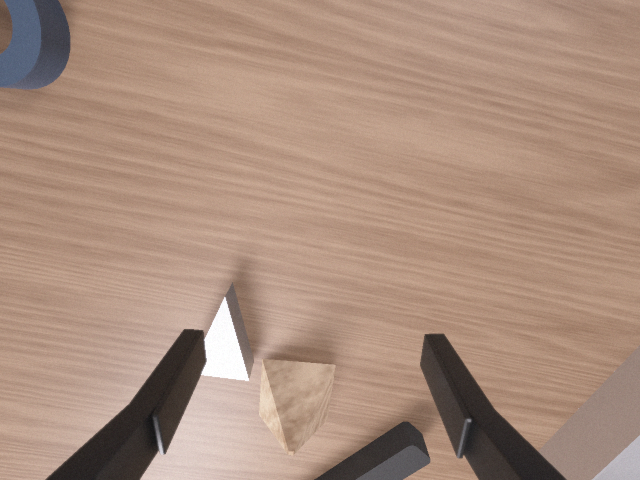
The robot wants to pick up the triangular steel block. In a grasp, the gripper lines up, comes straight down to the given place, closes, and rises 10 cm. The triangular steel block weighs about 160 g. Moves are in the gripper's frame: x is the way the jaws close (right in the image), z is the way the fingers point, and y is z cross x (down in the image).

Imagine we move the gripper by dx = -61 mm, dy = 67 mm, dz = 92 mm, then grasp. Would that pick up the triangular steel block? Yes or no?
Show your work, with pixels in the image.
Open fingertips: [163, 338] and [273, 340]
Their height above the table: 9 mm
Way in: clear.
The fingers overlap it by 10 mm from their tips.
Width at the pads: 28 mm
Once gripped, the pads press on it about 20° from head-on.
Weight: about 160 g
Center of mass: [224, 342], 2 mm horizontally from the middle of where it's gripped
The pads can hold that.
Answer: Yes
